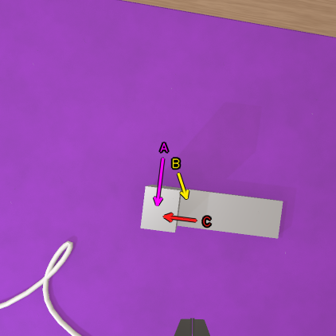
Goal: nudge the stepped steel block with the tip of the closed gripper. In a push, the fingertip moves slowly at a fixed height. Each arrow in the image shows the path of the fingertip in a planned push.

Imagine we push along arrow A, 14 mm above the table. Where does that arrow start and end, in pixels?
From (162, 158) to (157, 204)

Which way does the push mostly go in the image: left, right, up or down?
down

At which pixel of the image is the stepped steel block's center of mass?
(189, 209)

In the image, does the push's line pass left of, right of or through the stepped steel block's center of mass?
Left of it

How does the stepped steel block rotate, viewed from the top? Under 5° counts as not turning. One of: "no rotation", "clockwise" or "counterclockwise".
counterclockwise
